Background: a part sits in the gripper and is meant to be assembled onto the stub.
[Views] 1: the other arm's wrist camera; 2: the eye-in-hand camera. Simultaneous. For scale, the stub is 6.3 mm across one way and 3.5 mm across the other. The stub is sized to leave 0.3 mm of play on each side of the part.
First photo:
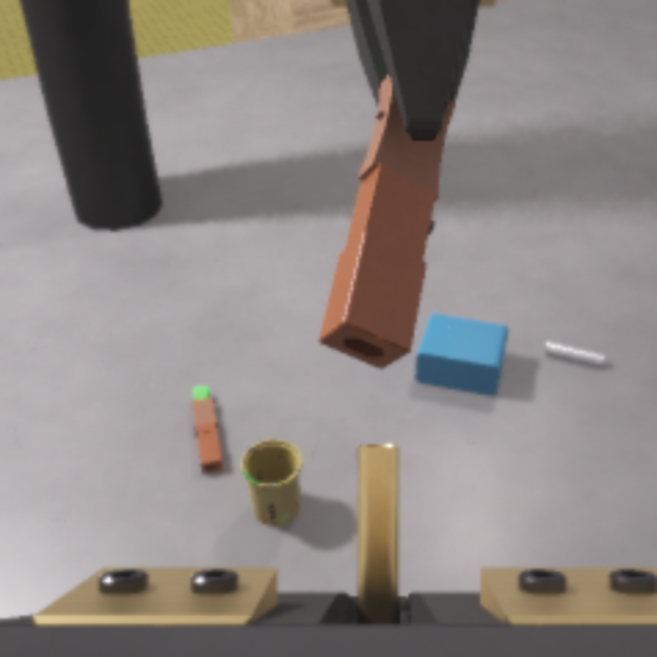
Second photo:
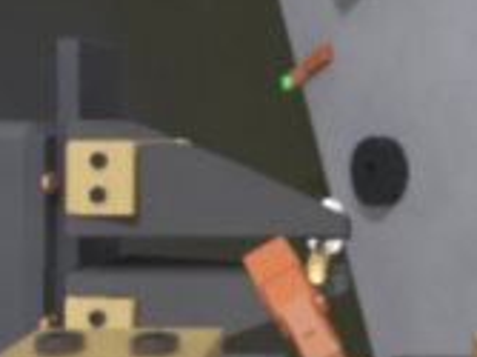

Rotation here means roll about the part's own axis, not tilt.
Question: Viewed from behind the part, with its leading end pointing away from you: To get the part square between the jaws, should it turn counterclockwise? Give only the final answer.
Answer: No

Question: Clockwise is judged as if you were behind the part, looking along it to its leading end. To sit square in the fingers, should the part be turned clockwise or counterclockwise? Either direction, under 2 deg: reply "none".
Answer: Clockwise

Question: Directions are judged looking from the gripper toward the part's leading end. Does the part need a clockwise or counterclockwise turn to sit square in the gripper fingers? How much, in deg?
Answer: Clockwise, 27 deg

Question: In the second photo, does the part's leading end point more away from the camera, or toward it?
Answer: Away

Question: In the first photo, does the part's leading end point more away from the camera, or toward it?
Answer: Toward
